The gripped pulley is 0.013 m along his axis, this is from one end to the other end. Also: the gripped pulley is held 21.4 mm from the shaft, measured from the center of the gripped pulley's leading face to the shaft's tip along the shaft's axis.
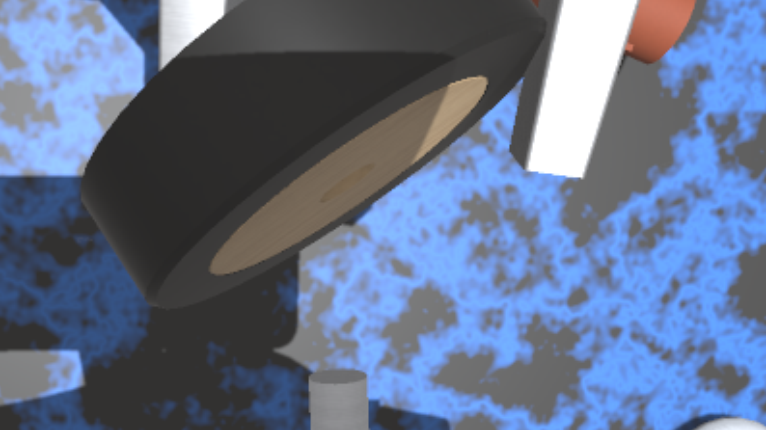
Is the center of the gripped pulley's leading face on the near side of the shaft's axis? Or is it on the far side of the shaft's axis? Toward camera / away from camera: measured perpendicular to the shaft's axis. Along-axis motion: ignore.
near side
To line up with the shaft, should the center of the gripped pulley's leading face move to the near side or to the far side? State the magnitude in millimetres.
far side, 4 mm
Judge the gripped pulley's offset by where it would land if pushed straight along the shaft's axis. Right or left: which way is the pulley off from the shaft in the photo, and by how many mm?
Right, 2 mm
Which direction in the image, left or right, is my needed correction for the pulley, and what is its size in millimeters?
Left, 2 mm
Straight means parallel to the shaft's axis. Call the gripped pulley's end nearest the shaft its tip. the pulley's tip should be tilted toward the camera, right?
no
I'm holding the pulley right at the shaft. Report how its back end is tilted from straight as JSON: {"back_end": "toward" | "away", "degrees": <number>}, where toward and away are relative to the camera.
{"back_end": "away", "degrees": 16.0}
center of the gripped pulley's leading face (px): (347, 183)
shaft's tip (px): (337, 376)
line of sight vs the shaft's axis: 74.9°
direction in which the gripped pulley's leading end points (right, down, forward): [0.54, 0.84, -0.08]
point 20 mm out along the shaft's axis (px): (330, 194)
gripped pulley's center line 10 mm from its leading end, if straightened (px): (343, 80)
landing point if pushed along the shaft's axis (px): (354, 385)
